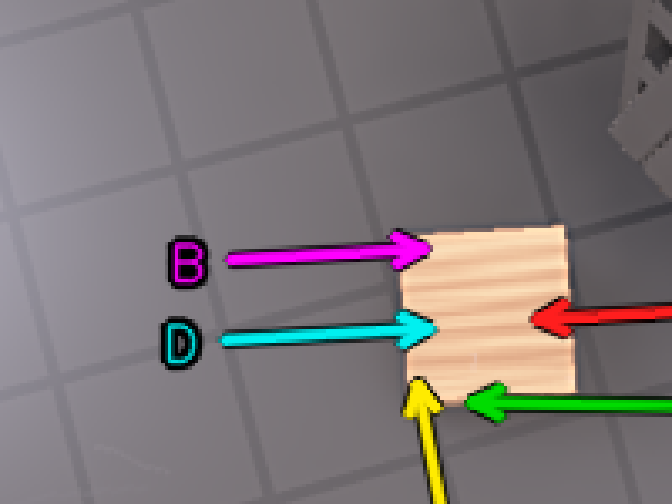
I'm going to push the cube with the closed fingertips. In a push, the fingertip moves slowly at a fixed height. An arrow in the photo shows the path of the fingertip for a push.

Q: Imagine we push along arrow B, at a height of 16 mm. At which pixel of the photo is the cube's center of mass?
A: (483, 322)

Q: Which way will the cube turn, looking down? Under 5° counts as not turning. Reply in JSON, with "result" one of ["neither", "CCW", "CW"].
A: {"result": "CW"}
